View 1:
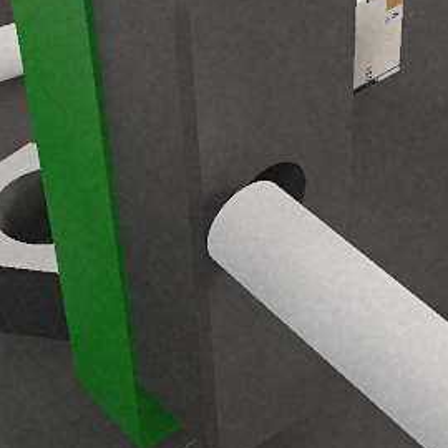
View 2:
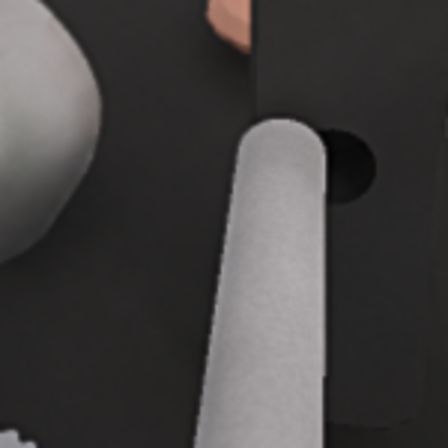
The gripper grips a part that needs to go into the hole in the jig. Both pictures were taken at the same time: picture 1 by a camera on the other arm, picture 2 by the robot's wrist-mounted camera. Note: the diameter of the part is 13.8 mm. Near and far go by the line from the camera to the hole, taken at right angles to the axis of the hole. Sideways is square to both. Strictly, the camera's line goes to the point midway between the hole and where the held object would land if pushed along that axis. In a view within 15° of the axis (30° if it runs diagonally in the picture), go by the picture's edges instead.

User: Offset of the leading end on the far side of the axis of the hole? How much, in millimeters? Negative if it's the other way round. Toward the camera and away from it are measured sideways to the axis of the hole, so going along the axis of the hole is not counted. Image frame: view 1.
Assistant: -8
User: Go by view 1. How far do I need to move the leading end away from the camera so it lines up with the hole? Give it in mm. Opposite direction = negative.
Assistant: +8
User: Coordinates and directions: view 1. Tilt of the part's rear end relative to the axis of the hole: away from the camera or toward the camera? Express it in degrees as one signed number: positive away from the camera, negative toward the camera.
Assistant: +3
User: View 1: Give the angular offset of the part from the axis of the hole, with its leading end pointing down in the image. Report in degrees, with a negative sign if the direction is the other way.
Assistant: -1
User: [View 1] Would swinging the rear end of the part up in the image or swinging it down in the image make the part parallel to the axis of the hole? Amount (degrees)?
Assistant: up, 1 degree
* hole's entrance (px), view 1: (269, 203)
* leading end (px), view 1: (245, 222)
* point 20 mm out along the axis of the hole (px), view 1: (363, 276)
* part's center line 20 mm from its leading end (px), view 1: (343, 305)
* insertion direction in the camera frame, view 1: [-0.61, -0.47, 0.64]
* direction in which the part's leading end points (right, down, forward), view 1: [-0.63, -0.50, 0.59]
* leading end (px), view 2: (281, 156)
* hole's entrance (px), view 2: (331, 167)
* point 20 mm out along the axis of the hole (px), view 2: (329, 234)
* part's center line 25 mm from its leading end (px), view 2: (273, 252)
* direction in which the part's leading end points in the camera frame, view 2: [0.18, -0.48, 0.86]
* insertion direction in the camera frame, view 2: [0.20, -0.42, 0.88]
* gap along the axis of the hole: 4 mm
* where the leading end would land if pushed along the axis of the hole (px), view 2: (282, 144)
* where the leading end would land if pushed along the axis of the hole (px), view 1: (226, 207)
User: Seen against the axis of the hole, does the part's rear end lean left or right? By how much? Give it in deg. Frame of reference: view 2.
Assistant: right, 1 degree
